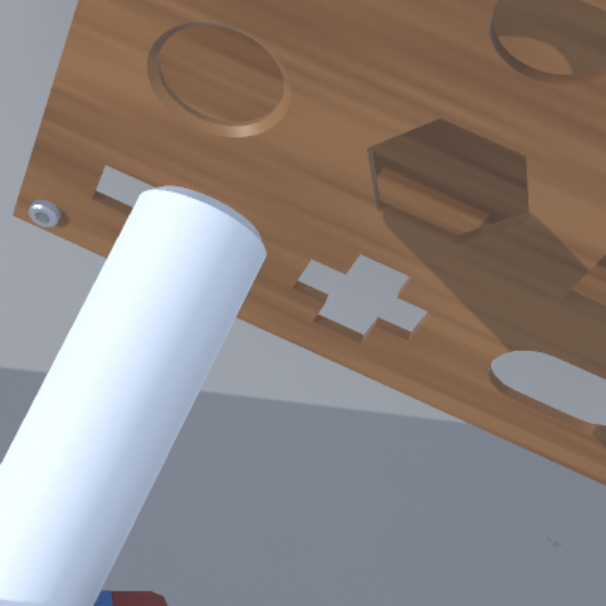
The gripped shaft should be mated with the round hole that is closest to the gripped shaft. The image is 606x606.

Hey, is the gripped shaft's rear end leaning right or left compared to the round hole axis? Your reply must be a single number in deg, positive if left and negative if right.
3
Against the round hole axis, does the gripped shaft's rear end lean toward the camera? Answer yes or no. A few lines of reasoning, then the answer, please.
If it were straight, the gripped shaft would be seen about 51° from end-on
It's seen about 71° from end-on
Its rear end leans 71 - 51 = 20° away from the camera, so its tip points toward the camera
Answer: No
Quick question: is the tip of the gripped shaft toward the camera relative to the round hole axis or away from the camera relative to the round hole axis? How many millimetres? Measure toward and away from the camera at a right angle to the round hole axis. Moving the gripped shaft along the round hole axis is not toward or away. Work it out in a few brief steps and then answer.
Tip at [207, 216], round hole at [217, 81]
Gap along the axis ≈ 25.6 mm
Pushed straight in, it lands at [261, 91]
Its miss has a component of 8.1 px toward the camera
Scale that way ≈ 4.89 px/mm
Offset = 8.1 / 4.89 = 1.7 mm
Answer: Toward, 1.7 mm
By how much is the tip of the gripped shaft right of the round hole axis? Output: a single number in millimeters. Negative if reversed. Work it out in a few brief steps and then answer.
Tip at [207, 216], round hole at [217, 81]
Gap along the axis ≈ 25.6 mm
Pushed straight in, it lands at [261, 91]
Its miss has a component of 44.2 px right
Scale that way ≈ 6.79 px/mm
Offset = 44.2 / 6.79 = 6.5 mm
Answer: 6.5
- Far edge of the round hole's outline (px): [199, 123]
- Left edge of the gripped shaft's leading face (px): [155, 191]
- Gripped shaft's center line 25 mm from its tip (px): [126, 375]
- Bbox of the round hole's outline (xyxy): [155, 29, 281, 130]
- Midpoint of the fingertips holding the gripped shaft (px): [3, 600]
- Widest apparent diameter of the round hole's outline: 131 px
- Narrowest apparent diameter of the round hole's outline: 94 px
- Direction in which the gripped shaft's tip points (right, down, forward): [0.46, -0.87, 0.17]
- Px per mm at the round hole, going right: 6.8
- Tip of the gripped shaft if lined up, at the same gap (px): [160, 204]
